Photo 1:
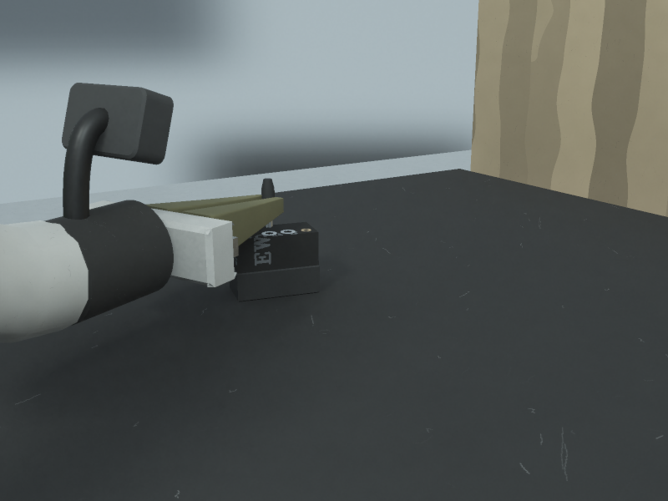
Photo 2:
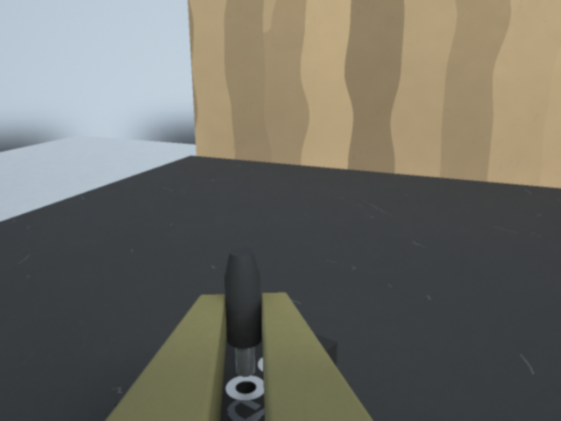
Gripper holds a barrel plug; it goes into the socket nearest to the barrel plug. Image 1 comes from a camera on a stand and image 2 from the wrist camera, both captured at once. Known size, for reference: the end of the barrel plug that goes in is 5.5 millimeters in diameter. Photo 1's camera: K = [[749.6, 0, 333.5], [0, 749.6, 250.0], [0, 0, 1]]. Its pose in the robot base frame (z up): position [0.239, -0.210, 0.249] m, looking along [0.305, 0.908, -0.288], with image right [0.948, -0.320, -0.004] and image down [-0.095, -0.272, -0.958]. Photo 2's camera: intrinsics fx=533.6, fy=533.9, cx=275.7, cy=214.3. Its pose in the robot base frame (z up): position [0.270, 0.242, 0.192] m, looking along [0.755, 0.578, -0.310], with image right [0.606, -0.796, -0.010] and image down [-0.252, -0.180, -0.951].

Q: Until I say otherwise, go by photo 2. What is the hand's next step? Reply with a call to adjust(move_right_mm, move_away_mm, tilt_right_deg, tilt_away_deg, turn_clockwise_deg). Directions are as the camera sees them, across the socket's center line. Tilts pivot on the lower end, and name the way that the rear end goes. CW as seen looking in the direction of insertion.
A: adjust(0.0, 0.2, 0, 0, 0)
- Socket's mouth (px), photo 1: (269, 233)
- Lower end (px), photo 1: (269, 227)
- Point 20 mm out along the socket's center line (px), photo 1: (268, 207)
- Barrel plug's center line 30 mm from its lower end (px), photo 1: (267, 188)
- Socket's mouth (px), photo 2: (245, 387)
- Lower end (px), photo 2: (245, 373)
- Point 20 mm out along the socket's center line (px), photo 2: (244, 325)
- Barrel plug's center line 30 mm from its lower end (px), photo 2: (242, 276)
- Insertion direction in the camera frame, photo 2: [0.01, 0.95, 0.31]
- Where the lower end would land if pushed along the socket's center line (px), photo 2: (246, 387)
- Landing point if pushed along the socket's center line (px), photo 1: (269, 233)
